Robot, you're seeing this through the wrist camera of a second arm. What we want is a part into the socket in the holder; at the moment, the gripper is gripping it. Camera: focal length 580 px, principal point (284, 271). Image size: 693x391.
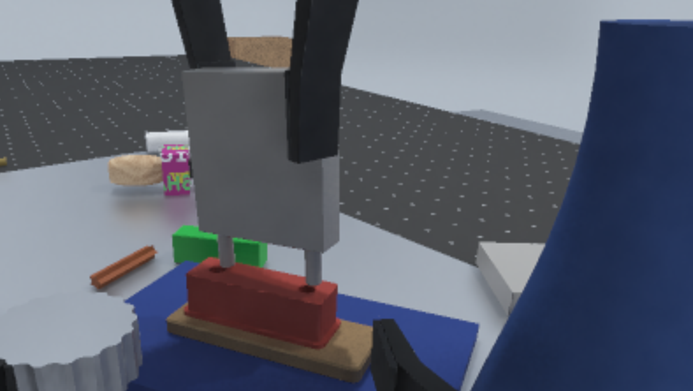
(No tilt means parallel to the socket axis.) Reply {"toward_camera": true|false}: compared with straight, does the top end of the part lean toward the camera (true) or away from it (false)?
{"toward_camera": false}
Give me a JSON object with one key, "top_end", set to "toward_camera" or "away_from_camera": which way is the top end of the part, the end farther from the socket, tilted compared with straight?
{"top_end": "away_from_camera"}
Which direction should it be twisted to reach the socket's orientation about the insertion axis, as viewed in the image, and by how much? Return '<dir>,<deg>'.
counterclockwise,6
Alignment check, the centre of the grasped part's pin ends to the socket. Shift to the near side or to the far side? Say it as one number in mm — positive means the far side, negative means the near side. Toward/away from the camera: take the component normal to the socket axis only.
1.2
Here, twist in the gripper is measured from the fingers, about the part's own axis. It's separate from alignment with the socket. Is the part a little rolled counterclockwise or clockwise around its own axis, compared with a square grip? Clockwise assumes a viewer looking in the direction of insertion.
Counterclockwise
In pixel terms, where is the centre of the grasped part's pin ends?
(268, 273)
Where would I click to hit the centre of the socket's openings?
(260, 278)
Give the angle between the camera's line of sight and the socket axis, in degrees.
64
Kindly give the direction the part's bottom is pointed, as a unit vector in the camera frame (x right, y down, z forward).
[0.04, 0.91, 0.40]
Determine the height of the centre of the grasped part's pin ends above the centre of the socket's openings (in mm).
2.5
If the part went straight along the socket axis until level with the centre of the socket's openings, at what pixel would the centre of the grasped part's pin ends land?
(268, 279)
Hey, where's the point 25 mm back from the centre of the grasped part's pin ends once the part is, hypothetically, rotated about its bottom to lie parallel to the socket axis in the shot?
(268, 213)
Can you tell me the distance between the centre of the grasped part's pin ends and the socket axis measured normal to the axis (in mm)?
3.6
